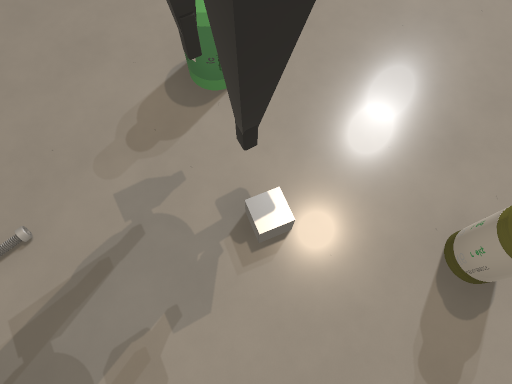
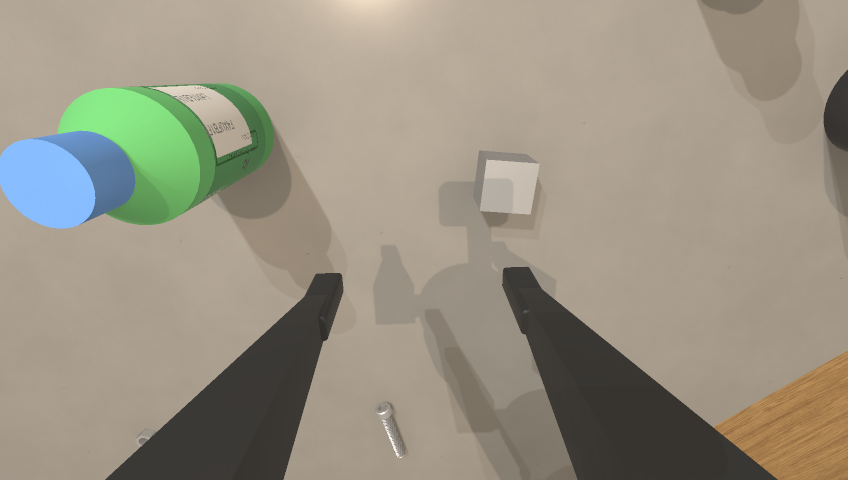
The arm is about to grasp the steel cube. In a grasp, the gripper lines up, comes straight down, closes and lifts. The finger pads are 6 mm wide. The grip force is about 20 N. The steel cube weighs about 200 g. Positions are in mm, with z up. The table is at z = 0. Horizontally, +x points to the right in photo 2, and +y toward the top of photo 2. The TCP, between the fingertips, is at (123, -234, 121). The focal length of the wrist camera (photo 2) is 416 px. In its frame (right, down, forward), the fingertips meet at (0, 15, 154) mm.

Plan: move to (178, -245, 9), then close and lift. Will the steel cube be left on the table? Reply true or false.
true

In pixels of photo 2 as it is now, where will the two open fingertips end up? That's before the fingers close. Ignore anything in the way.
(460, 213) and (553, 210)

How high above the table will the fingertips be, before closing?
9 mm
